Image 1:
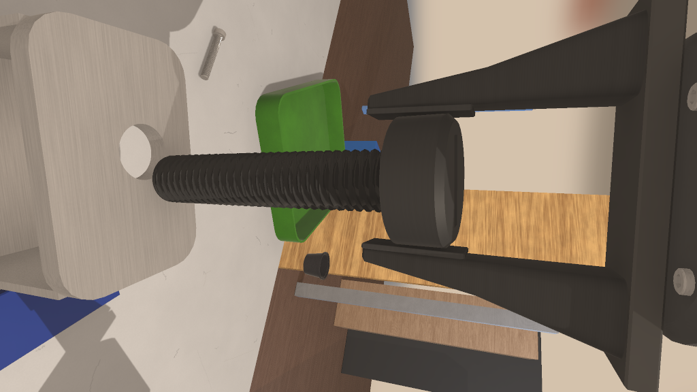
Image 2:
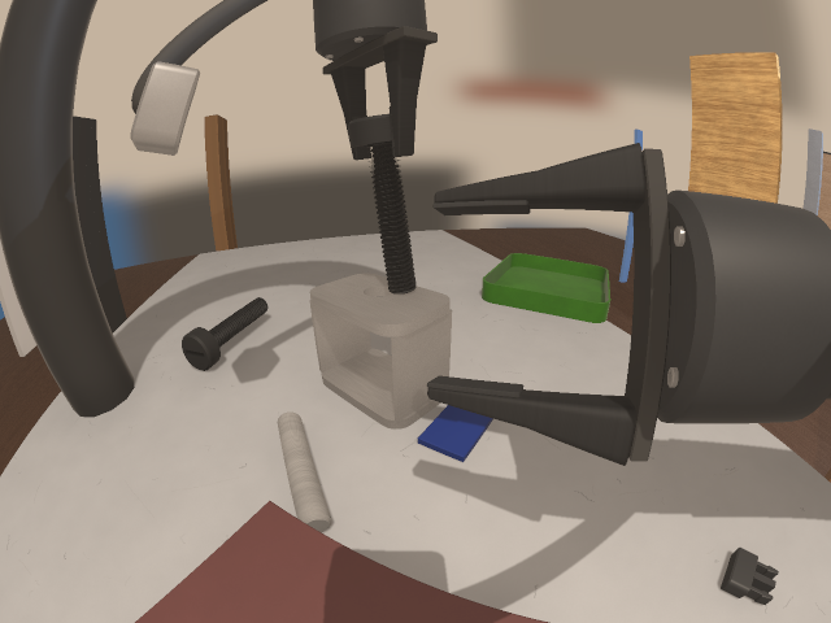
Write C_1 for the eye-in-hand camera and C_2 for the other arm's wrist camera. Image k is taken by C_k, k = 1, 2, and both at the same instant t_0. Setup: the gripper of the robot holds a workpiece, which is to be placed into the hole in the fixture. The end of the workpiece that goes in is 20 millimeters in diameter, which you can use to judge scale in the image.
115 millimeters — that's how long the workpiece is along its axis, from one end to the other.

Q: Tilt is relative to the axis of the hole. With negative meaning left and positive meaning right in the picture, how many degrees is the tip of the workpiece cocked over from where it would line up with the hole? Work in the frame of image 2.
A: 7°

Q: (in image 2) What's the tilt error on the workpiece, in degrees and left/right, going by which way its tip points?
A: 7° right

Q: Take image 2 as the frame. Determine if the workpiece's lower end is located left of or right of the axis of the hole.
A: right

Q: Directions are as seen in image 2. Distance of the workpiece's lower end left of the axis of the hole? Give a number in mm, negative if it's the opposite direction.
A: -16

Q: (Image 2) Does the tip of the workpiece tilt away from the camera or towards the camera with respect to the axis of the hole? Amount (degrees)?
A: 3° away
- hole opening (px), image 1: [144, 152]
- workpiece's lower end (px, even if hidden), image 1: [172, 179]
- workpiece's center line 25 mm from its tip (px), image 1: [217, 179]
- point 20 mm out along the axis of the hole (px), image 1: [186, 152]
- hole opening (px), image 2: [378, 291]
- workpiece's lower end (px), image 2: [402, 288]
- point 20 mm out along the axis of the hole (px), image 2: [377, 263]
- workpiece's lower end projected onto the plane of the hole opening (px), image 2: [402, 290]
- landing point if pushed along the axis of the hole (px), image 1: [169, 178]

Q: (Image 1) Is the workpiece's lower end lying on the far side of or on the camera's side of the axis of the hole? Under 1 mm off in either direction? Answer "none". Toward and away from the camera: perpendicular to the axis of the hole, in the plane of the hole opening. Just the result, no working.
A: far side

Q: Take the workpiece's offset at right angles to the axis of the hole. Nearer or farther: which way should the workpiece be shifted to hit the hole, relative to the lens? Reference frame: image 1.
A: Nearer
